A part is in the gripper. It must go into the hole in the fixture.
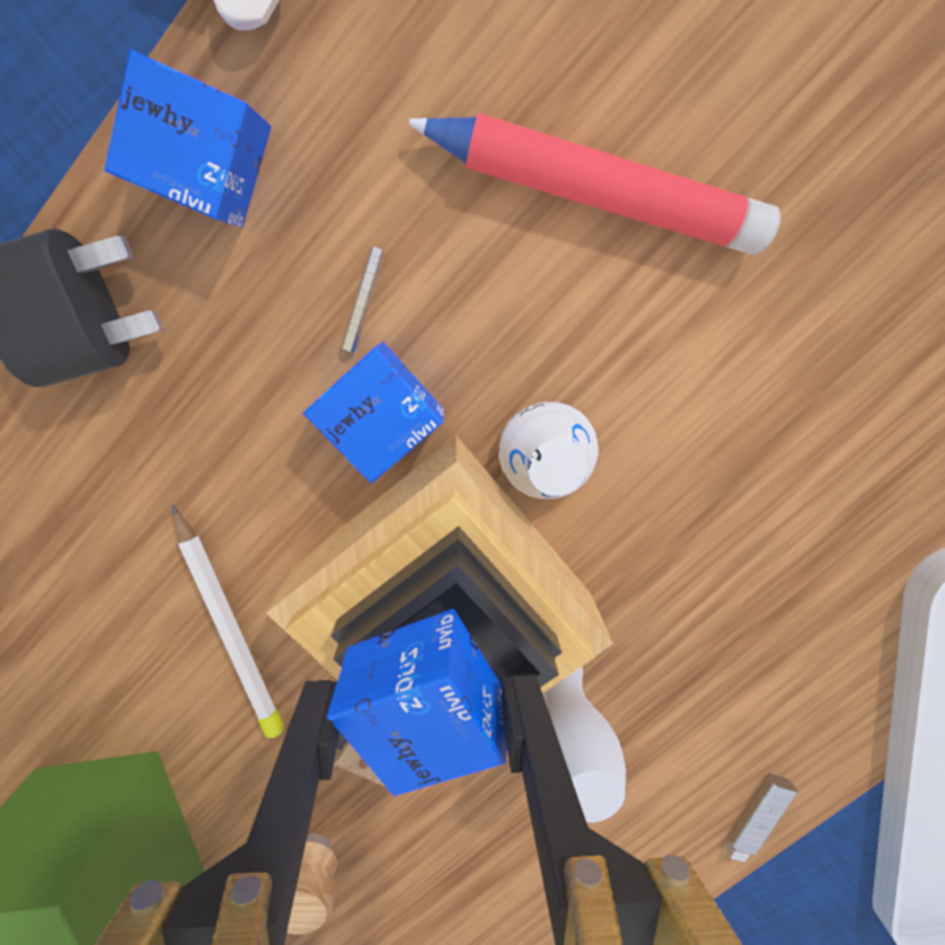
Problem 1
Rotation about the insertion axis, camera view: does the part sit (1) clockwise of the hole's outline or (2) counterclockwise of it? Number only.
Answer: 1
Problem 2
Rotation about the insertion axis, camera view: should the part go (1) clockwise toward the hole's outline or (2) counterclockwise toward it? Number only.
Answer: 2
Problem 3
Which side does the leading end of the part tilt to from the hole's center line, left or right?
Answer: right
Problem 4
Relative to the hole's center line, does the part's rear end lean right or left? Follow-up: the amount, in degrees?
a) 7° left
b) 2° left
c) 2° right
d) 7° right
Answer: b
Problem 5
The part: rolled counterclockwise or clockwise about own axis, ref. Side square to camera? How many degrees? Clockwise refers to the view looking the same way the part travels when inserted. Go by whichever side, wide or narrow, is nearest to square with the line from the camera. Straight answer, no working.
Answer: 33° counterclockwise
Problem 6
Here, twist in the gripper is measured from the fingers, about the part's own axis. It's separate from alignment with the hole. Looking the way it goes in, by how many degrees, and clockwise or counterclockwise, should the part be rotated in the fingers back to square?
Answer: It should be rotated 28° clockwise back to square.
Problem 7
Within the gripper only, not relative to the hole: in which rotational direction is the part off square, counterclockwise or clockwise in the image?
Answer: Counterclockwise
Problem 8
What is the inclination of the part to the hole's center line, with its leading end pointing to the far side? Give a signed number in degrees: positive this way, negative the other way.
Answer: -10
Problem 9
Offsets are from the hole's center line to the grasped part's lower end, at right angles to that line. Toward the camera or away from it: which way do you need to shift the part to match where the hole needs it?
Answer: Away
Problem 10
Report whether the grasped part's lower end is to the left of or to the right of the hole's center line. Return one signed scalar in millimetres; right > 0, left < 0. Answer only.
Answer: -5
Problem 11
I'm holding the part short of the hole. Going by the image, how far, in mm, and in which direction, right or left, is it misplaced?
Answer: 5 mm, left
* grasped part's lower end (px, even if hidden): [427, 667]
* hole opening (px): [447, 667]
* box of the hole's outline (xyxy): [351, 582, 541, 744]
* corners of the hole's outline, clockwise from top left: [351, 660], [456, 582], [541, 673], [439, 744]
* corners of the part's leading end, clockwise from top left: [352, 646], [452, 609], [500, 686], [405, 717]
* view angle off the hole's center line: 36°
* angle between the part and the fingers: 10°
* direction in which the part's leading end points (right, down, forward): [0.02, -0.45, 0.89]
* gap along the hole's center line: 6 mm
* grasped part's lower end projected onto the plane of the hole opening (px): [428, 654]
